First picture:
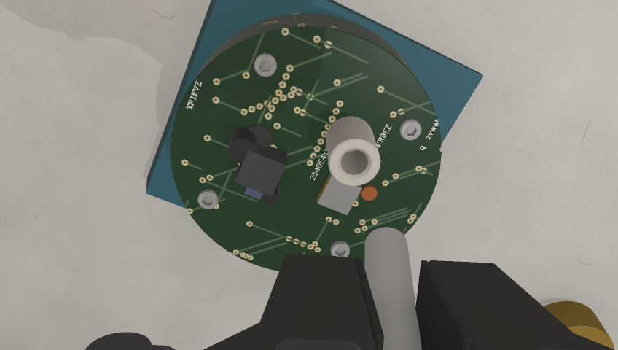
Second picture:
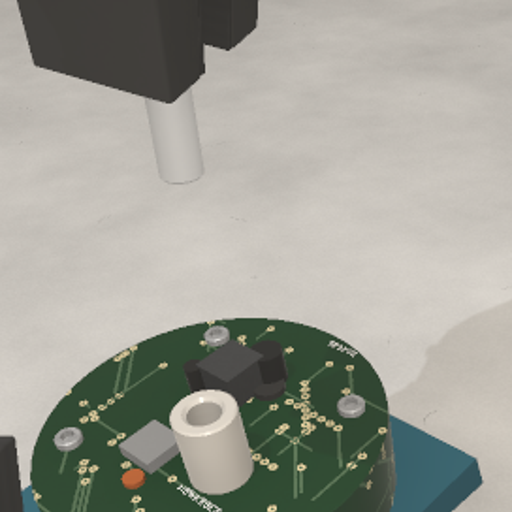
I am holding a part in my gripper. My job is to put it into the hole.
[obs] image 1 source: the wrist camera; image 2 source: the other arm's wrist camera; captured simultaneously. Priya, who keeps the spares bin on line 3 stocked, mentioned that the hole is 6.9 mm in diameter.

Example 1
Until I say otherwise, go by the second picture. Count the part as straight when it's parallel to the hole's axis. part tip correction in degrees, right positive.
5
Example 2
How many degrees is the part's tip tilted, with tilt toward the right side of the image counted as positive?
-5°
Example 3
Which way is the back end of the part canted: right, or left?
It's canted right.
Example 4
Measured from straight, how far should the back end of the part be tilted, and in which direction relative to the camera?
4°, toward the camera
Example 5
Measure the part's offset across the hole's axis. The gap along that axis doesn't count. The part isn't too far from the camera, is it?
No, it isn't.
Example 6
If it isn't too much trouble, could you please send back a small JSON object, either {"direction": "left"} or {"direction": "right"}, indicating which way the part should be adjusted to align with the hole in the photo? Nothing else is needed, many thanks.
{"direction": "left"}
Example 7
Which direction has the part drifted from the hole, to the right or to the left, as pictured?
It has drifted to the right.
